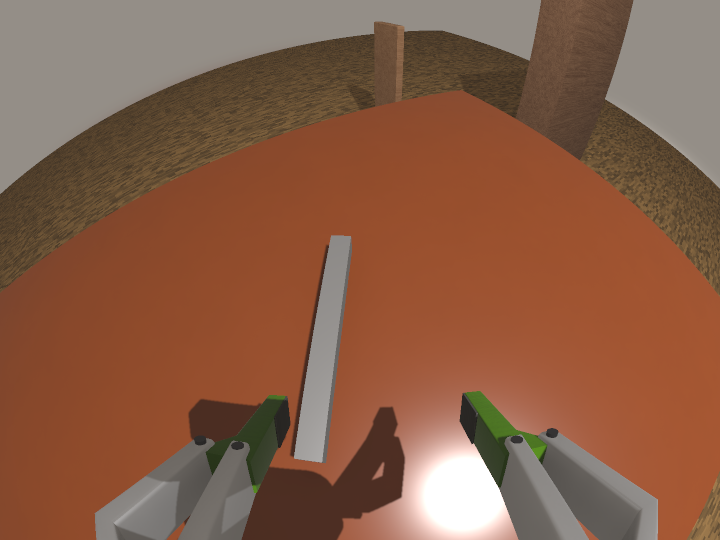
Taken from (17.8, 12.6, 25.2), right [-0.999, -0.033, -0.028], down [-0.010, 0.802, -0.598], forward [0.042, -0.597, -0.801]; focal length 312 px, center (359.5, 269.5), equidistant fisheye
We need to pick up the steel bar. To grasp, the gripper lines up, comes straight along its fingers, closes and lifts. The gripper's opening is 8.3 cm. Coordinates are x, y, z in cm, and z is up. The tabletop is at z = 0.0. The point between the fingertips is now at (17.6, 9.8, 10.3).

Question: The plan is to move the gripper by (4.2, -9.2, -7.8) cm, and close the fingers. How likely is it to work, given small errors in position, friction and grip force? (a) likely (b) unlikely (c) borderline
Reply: c

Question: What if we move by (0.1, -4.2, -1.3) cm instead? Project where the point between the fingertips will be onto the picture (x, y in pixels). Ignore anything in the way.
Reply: (373, 343)

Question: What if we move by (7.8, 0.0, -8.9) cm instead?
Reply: (271, 426)
